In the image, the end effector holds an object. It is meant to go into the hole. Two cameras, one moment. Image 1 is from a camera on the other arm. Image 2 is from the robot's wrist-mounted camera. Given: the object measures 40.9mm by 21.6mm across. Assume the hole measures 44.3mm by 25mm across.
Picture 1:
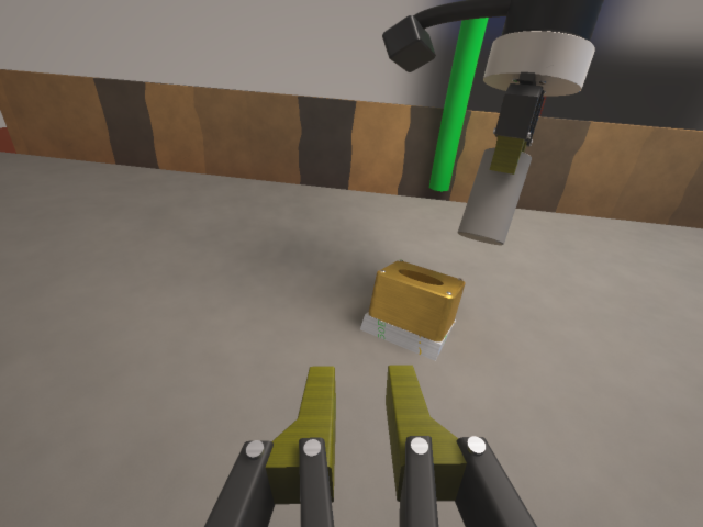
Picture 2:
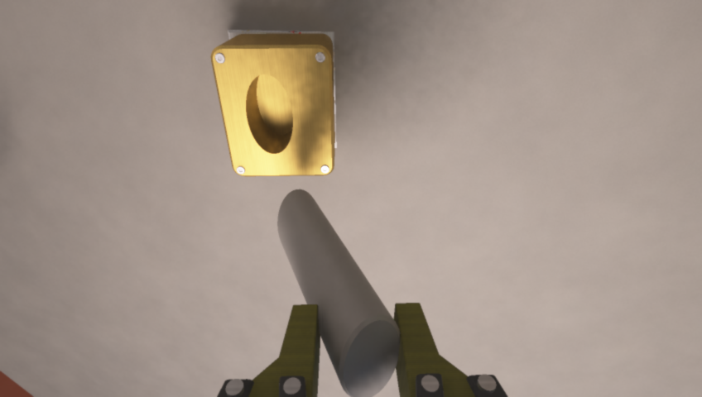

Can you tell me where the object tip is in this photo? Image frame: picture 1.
(479, 239)
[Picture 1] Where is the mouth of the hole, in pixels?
(420, 277)
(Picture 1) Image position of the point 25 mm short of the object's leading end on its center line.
(488, 212)
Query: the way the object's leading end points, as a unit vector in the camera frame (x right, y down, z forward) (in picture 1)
[-0.32, 0.95, -0.04]
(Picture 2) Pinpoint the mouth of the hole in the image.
(269, 116)
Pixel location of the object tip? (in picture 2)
(298, 224)
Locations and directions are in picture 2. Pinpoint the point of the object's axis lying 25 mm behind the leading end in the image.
(315, 254)
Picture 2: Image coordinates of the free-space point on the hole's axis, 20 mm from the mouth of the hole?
(262, 130)
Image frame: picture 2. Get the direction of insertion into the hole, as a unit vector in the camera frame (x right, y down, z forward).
[-0.02, -0.53, 0.84]
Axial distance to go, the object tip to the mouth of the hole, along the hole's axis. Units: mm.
45.4 mm
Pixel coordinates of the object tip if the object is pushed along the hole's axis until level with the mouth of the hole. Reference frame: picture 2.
(306, 179)
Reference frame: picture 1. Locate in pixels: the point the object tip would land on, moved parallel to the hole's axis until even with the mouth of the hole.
(465, 285)
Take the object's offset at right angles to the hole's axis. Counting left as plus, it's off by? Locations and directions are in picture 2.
-29.7 mm
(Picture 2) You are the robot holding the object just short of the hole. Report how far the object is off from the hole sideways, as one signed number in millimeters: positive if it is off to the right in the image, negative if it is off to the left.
+29.7 mm
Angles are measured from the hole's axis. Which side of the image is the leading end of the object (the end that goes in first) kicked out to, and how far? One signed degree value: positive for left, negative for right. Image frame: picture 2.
20°
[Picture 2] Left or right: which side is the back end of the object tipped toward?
Right
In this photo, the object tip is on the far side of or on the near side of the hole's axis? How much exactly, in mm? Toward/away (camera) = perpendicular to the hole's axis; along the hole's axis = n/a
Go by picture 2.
31.1 mm to the far side
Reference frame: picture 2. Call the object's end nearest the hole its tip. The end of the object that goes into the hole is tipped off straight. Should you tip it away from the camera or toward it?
toward
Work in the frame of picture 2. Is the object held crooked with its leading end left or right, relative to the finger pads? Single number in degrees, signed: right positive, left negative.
-22
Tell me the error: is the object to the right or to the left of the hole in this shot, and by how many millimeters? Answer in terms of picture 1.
To the right, 41.7 millimeters
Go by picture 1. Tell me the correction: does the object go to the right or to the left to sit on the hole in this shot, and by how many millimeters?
To the left, 41.7 millimeters
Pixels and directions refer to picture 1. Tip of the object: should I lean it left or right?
Right.
